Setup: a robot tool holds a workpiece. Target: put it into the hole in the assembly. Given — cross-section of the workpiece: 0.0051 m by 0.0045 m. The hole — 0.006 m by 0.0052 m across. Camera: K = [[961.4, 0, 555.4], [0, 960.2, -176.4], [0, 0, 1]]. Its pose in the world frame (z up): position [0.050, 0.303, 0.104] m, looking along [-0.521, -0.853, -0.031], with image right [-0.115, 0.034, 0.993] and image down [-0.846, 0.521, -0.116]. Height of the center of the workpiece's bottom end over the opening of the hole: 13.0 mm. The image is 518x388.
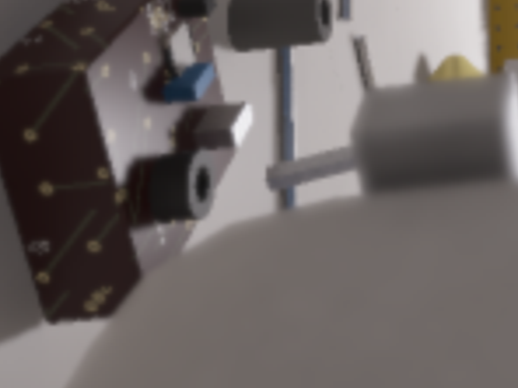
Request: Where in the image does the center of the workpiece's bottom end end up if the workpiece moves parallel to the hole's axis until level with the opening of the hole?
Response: [199, 186]
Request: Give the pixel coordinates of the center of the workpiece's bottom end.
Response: [270, 178]
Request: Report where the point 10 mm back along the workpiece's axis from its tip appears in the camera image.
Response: [322, 165]
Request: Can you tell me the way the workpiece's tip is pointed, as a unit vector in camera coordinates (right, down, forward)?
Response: [-0.96, 0.27, 0.08]
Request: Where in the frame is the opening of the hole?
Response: [202, 183]
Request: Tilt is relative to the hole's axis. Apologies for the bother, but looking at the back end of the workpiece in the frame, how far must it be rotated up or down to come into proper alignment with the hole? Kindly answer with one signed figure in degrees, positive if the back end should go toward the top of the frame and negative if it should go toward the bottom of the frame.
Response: -8°
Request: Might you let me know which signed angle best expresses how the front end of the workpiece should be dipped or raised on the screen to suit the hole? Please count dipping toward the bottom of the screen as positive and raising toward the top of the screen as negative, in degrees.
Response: -8°
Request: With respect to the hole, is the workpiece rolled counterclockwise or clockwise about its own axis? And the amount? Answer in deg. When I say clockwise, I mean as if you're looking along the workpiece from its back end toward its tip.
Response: Can't tell exactly from this view: probably between 42° clockwise and 12° counterclockwise. I'd look again from closer, or from another side.
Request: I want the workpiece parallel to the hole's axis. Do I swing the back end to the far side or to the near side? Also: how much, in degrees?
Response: Can't tell exactly from this view: somewhere between 0° and 28° to the far side. A closer look or another angle would help.
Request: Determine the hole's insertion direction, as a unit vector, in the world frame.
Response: [0.00, 0.00, -1.00]
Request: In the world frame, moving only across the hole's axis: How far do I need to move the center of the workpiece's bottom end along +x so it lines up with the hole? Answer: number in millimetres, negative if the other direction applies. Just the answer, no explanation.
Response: -0.8
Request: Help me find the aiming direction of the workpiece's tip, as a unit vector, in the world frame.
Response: [-0.16, 0.04, -0.99]
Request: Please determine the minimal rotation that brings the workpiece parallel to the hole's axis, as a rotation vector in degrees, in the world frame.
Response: [-3, -9, 0]
